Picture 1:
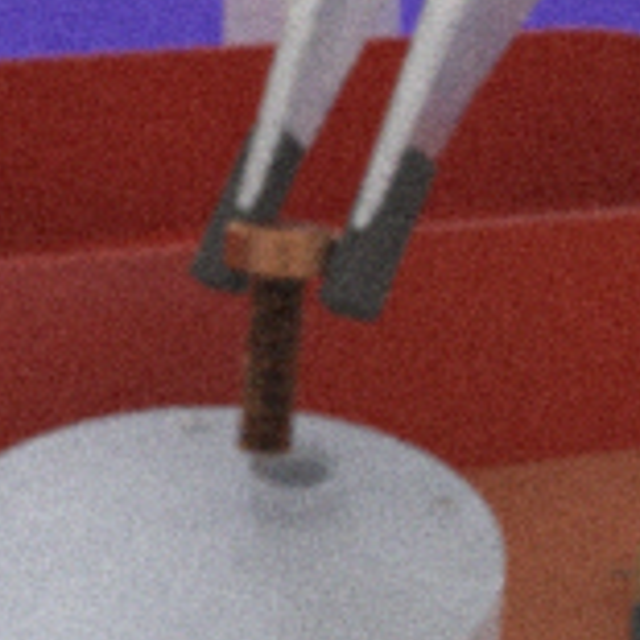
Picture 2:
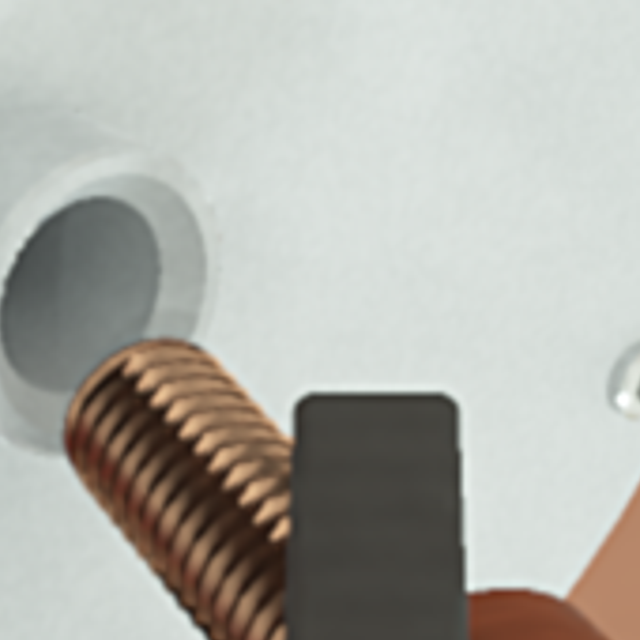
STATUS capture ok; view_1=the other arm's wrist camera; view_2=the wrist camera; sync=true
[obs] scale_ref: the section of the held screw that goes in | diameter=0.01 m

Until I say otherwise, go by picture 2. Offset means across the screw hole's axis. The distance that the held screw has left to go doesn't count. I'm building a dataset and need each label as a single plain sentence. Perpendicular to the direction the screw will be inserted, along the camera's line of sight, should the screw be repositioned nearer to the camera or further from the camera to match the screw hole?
It should be repositioned nearer to the camera.
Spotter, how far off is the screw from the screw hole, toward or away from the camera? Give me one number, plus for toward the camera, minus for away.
-5.0 mm
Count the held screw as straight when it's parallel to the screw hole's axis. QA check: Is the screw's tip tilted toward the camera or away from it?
The tip is tilted 7° away from the camera.
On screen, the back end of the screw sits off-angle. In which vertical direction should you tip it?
Up
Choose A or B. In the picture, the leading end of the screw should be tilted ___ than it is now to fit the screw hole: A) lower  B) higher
A
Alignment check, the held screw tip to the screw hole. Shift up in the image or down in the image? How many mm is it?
3.9 mm up
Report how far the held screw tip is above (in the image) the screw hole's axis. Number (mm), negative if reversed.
-3.9
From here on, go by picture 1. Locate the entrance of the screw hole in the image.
(297, 466)
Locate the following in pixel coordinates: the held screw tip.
(264, 450)
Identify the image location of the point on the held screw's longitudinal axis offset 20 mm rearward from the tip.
(274, 333)
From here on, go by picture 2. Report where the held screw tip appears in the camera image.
(142, 413)
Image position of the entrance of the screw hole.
(102, 307)
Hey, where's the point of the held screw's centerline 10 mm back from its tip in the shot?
(228, 513)
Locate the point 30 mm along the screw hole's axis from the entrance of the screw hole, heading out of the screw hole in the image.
(519, 527)
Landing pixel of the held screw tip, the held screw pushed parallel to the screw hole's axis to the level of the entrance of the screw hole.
(126, 404)
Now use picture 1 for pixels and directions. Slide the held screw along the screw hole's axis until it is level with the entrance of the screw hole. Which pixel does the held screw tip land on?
(264, 457)
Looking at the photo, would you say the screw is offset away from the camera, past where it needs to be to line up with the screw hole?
Yes
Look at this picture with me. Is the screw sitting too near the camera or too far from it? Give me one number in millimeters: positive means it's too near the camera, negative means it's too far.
-3.2 mm
